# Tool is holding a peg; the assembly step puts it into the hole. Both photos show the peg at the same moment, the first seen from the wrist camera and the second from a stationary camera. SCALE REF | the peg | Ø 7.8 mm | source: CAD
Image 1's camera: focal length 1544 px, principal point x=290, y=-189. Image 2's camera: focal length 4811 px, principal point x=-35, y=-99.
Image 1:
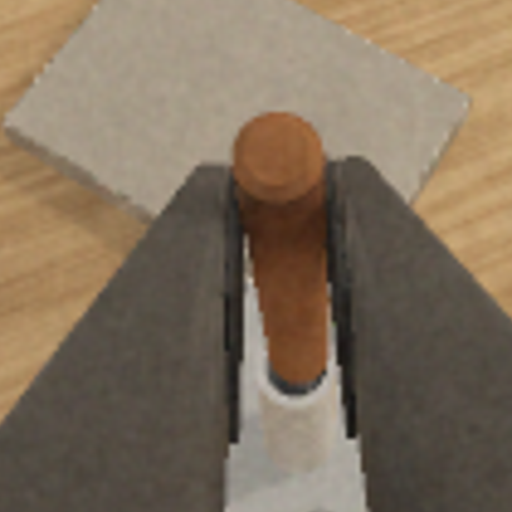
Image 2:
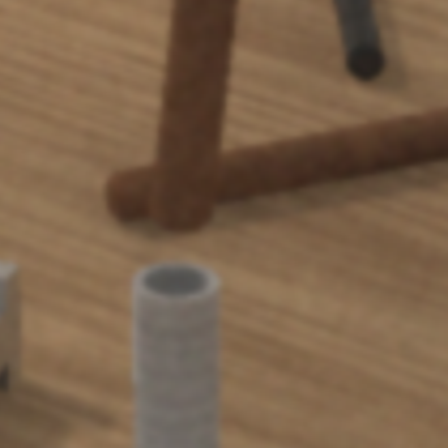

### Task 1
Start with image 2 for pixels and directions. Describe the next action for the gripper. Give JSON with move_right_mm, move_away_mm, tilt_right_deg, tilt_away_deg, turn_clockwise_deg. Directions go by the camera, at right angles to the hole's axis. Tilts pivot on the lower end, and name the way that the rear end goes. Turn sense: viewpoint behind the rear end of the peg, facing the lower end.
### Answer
{"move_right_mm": -0.5, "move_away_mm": -0.8, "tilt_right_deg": -6, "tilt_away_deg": -3, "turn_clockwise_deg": 0}
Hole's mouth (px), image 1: x=295, y=365
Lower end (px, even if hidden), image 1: x=298, y=353
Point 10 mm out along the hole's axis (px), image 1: x=294, y=339
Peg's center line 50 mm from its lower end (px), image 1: x=287, y=246
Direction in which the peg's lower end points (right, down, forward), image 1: [0.03, 0.51, 0.86]
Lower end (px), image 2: x=179, y=224
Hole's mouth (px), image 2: x=176, y=281
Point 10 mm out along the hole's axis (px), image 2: x=175, y=207
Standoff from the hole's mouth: 7 mm
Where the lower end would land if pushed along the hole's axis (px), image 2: x=179, y=278
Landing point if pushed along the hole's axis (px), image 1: x=299, y=372
